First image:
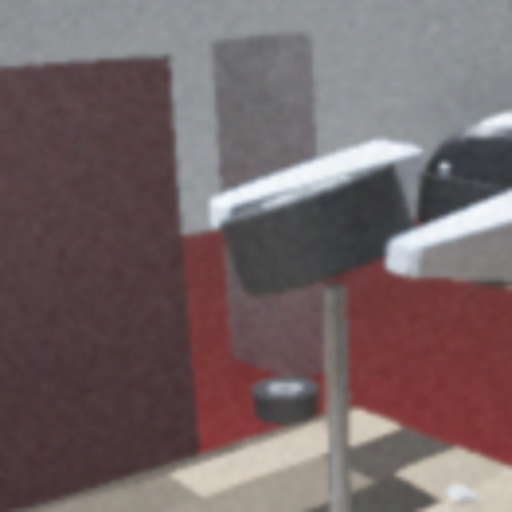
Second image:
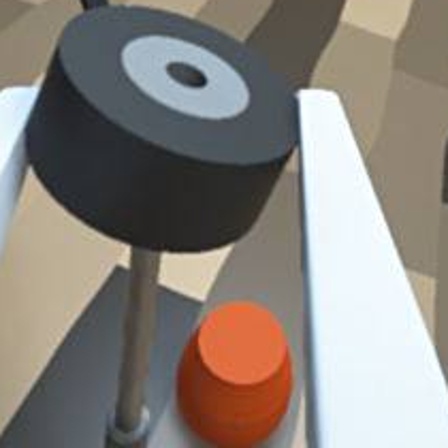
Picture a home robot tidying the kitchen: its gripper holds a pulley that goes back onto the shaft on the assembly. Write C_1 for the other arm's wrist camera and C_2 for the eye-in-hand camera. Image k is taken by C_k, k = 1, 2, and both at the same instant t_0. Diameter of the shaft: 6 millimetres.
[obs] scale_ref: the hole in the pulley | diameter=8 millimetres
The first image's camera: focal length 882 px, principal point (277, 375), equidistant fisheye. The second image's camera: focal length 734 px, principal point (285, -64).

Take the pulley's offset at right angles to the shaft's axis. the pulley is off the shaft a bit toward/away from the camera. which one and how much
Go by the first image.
toward, 4 mm
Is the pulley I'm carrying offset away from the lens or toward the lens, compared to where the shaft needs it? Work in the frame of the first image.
It's offset toward the lens.
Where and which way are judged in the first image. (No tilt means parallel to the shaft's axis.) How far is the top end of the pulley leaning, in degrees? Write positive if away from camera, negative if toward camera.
+2°
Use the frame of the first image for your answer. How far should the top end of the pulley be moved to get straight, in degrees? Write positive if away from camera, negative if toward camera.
-2°
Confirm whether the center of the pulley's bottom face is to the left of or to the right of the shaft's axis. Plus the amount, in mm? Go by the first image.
left, 1 mm
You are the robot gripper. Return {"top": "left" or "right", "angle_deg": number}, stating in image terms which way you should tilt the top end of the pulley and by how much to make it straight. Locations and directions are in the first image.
{"top": "right", "angle_deg": 17}
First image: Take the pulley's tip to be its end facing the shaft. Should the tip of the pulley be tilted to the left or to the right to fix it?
The tip should be tilted to the left.
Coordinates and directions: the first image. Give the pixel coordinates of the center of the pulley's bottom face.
(331, 263)
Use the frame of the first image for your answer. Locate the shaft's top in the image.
(334, 285)
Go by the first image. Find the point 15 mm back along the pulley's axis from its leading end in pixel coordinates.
(310, 206)
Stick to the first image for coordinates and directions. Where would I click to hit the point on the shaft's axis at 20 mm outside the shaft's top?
(331, 207)
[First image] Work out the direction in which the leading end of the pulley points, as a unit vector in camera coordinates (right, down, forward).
[0.34, 0.91, 0.25]
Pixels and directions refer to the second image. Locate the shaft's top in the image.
(151, 201)
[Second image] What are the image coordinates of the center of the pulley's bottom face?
(148, 159)
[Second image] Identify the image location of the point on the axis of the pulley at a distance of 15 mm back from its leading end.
(178, 93)
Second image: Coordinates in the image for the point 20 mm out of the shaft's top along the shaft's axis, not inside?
(160, 115)
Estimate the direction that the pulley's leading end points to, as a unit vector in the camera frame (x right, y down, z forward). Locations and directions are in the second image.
[-0.41, 0.87, 0.27]
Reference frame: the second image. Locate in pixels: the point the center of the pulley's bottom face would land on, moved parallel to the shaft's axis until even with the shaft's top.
(145, 186)
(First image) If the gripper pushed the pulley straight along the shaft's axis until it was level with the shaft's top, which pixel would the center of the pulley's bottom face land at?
(332, 289)
